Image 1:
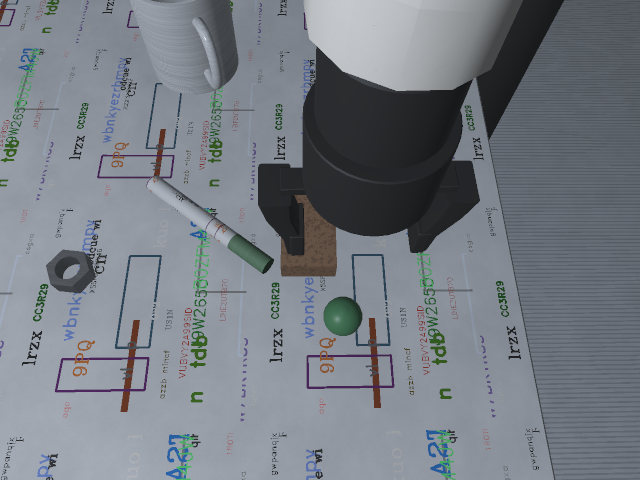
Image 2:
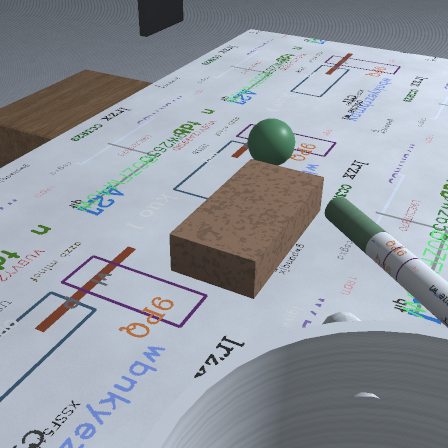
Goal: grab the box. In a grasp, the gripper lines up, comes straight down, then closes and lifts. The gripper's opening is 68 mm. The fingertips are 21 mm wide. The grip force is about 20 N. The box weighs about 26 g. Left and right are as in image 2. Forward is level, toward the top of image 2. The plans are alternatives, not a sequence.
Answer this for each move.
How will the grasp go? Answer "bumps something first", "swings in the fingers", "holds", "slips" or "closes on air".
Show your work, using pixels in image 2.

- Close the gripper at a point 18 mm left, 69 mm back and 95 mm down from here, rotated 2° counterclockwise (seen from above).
Open fingertips: (177, 171) and (291, 197)
Their height above the table: 31 mm
Way in: clear.
Between the pads: nothing. They close 8 mm short of it.
Answer: closes on air

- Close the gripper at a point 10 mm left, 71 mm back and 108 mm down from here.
Open fingertips: (192, 192) and (304, 221)
Their height above the table: 18 mm
Way in: clear.
The fingers overlap it by 5 mm from their tips.
Width at the pads: 47 mm
Once gripped, the pads press on it head-on.
Weight: about 26 g
Center of mass: (252, 221), 3 mm horizontally from the middle of where it's gripped
The pads can hold that.
Answer: holds

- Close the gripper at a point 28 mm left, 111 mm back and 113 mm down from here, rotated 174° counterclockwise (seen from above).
Open fingertips: (158, 236) and (271, 279)
Their height above the table: 13 mm
Way in: clear.
The fingers overlap it by 10 mm from their tips.
Width at the pads: 48 mm
Once gripped, the pads press on it head-on.
Weight: about 26 g
Center of mass: (252, 221), 42 mm horizontally from the middle of where it's gripped
The pads can hold that.
Answer: holds

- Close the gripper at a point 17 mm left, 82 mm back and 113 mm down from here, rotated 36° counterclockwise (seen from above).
Open fingertips: (170, 229) and (293, 218)
Their height above the table: 14 mm
Way in: a finger hits the box at (298, 209).
Answer: bumps something first

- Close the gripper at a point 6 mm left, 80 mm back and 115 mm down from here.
Open fingertips: (198, 211) and (312, 242)
Their height above the table: 11 mm
Way in: clear.
The fingers overlap it by 12 mm from their tips.
Width at the pads: 47 mm
Once gripped, the pads press on it head-on.
Weight: about 26 g
Center of mass: (252, 221), 3 mm horizontally from the middle of where it's gripped
The pads can hold that.
Answer: holds

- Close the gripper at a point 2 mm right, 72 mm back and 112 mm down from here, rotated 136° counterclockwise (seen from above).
Open fingertips: (245, 185) and (293, 247)
Their height above the table: 14 mm
Way in: a finger hits the box at (262, 169).
Answer: bumps something first

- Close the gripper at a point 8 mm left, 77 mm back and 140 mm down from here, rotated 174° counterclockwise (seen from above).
Open fingertips: (198, 240) and (300, 278)
Their height above the table: -14 mm
Way in: a finger hits the table at (197, 209).
Answer: bumps something first
